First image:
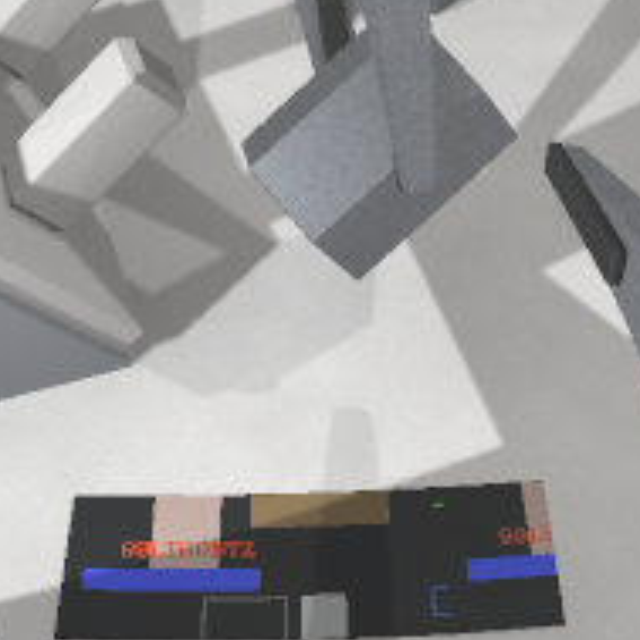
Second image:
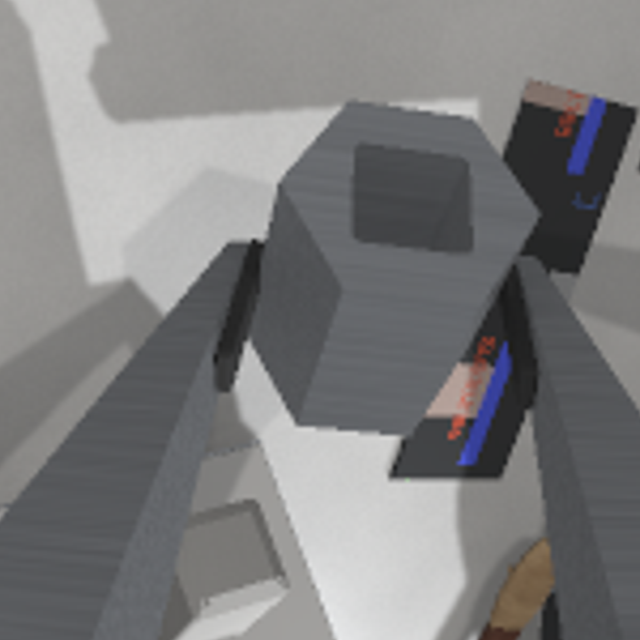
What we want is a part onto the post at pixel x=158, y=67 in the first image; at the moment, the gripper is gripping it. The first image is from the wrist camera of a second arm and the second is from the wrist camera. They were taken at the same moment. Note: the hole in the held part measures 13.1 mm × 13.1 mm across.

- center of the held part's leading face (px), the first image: (298, 211)
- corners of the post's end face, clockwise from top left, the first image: (128, 34), (172, 66), (188, 101), (142, 68)
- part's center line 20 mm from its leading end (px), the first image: (393, 124)
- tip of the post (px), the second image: (229, 553)
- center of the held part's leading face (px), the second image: (355, 345)
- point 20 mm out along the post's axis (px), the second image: (270, 505)
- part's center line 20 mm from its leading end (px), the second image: (387, 262)
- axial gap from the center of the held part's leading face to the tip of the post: 1.9 mm
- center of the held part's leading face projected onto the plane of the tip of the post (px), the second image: (350, 350)
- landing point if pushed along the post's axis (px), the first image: (289, 219)
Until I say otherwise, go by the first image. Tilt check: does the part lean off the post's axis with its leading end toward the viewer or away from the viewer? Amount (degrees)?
8 deg toward
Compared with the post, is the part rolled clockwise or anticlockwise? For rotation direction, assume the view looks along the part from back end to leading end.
clockwise
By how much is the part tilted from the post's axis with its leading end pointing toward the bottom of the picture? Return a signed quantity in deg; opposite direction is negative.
-2
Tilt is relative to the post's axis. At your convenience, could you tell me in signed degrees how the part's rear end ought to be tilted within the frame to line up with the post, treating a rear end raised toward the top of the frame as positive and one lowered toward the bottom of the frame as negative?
+2°
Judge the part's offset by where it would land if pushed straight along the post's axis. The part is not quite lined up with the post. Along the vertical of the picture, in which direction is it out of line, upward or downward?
Downward
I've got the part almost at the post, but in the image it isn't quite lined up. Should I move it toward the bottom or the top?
top
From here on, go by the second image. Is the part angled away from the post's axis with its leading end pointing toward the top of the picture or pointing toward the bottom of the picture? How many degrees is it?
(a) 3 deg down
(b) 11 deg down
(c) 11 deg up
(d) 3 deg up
a
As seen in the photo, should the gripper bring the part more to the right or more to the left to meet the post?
It should bring it more to the left.
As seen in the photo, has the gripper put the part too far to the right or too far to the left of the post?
It has put it too far to the right.
